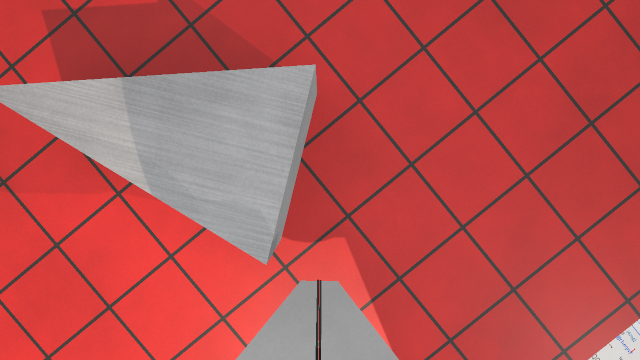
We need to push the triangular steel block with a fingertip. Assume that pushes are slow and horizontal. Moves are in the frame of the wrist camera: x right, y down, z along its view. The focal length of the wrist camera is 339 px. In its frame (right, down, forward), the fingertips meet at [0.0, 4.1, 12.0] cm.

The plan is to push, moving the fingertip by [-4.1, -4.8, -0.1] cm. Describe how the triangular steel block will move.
It slides, and turns clockwise by about 15° (seen from above).
